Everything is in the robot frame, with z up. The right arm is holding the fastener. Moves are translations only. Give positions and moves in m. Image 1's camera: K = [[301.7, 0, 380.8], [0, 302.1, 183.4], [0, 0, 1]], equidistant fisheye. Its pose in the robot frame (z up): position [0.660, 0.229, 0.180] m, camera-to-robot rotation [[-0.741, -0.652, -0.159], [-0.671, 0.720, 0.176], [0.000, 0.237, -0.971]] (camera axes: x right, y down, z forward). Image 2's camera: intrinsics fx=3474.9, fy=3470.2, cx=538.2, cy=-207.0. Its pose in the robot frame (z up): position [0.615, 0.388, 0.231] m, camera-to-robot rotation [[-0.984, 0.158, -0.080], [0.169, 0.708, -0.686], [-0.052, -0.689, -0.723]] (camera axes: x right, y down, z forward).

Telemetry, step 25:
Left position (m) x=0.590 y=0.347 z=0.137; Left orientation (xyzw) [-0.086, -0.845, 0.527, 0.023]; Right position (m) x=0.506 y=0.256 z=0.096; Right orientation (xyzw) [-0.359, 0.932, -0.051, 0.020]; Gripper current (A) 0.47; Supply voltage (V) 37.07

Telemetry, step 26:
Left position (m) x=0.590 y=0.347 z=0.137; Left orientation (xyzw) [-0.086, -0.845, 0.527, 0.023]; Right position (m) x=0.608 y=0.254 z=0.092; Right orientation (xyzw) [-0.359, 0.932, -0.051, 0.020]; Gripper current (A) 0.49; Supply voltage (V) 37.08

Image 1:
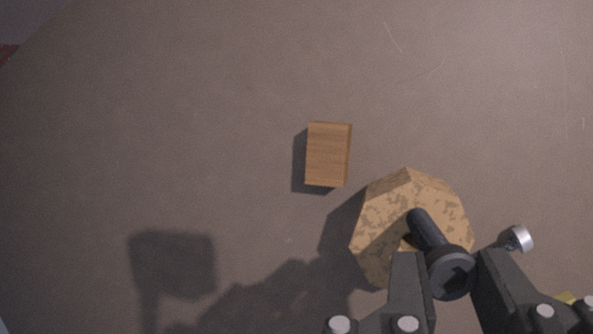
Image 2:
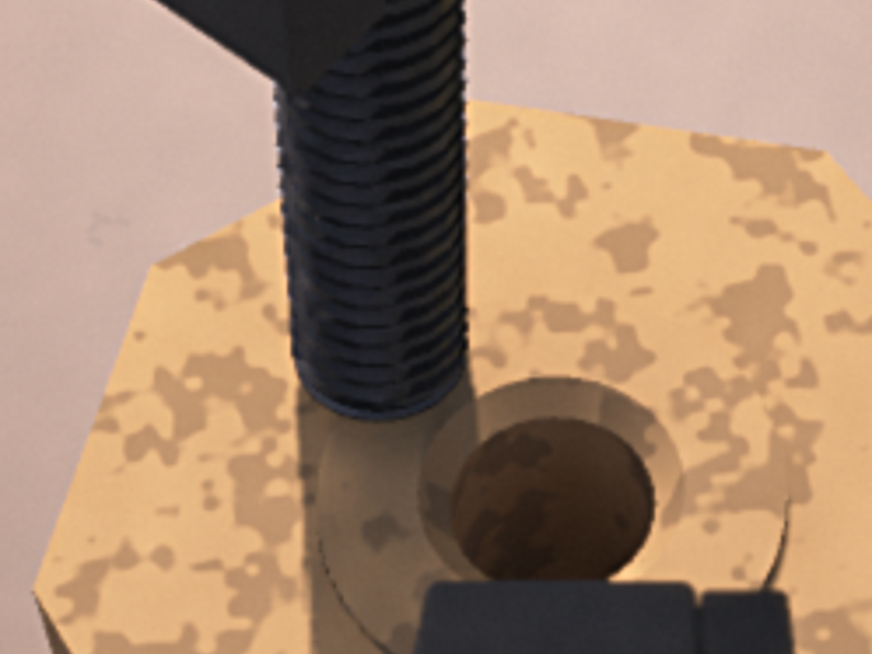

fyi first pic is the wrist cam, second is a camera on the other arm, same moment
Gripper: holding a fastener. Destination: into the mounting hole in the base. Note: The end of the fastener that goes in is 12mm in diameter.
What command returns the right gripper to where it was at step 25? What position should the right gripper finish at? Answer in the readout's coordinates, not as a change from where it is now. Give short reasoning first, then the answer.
Now at x=0.608 y=0.254 z=0.092
Move by x=-0.102 y=0.002 z=0.004
x: 0.608 - 0.102 = 0.506
y: 0.254 + 0.002 = 0.256
z: 0.092 + 0.004 = 0.096
Answer: x=0.506 y=0.256 z=0.096

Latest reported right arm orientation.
[-0.359, 0.932, -0.051, 0.020]

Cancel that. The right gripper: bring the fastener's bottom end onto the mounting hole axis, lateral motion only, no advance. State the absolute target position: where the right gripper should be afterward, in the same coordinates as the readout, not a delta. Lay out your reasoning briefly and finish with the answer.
Now at x=0.608 y=0.254 z=0.092
Move by x=-0.009 y=0.012 z=0.000
x: 0.608 - 0.009 = 0.599
y: 0.254 + 0.012 = 0.266
z: 0.092 + 0.000 = 0.092
Answer: x=0.599 y=0.266 z=0.092
